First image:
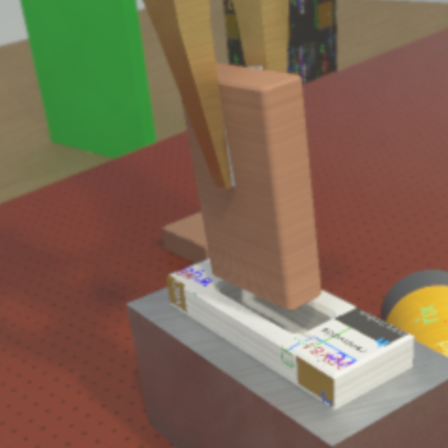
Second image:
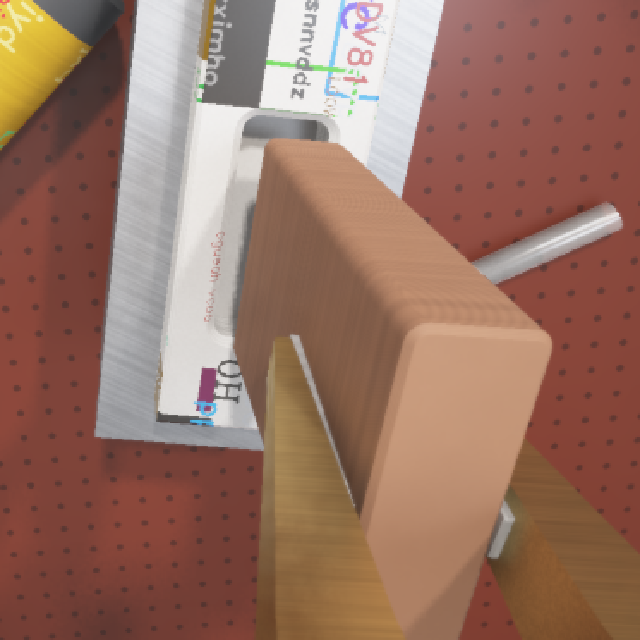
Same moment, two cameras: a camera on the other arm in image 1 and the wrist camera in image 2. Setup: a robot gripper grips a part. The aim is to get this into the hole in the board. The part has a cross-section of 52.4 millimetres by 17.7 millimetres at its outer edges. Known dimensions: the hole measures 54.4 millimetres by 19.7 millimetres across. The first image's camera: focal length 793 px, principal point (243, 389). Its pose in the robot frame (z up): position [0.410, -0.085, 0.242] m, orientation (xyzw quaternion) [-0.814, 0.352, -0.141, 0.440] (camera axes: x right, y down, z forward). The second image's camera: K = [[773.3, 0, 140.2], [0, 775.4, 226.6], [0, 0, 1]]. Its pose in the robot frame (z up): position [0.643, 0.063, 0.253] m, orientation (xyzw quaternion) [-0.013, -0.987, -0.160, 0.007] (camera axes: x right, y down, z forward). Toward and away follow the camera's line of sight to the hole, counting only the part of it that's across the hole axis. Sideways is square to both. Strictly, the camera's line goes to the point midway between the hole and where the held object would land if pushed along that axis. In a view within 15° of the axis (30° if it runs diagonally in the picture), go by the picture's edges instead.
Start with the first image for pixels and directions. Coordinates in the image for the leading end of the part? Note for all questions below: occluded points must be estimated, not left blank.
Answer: (264, 285)
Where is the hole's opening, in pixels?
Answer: (272, 299)
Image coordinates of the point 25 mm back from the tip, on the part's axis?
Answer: (256, 227)
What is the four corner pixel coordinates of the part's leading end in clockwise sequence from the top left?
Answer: (213, 275), (242, 261), (321, 295), (290, 311)
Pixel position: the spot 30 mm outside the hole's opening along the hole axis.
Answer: (267, 232)
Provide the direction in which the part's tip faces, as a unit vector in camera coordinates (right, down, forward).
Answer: [0.14, 0.82, 0.55]
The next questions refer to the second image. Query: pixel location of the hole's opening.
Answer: (271, 236)
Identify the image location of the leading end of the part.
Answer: (286, 253)
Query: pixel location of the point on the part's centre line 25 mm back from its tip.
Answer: (315, 305)
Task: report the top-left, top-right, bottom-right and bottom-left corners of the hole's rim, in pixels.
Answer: (246, 115), (334, 124), (293, 345), (213, 338)
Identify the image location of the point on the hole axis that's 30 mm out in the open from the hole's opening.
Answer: (298, 286)
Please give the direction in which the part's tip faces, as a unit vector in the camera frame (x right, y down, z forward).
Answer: [-0.05, -0.36, 0.93]
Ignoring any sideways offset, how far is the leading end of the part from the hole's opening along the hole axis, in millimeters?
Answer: 7.3 mm
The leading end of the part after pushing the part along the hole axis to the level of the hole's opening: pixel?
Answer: (280, 242)
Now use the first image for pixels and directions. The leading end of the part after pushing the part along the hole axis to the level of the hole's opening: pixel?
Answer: (265, 300)
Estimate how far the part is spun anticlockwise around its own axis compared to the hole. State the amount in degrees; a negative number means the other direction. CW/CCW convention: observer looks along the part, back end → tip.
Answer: 0.8
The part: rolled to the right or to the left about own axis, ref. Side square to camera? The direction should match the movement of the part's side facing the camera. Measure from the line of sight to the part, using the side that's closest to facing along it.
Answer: right
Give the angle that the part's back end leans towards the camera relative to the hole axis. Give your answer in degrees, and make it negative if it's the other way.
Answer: -1.0
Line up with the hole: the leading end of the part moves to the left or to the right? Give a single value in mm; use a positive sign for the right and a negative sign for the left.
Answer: 2.7
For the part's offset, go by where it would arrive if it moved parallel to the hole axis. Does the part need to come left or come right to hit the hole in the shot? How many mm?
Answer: Right, 2.7 mm
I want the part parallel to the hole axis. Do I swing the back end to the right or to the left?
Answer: right
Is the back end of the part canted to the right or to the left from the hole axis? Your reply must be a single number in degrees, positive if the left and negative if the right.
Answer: 3.2
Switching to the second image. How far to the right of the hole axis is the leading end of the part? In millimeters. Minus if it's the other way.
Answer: 1.1
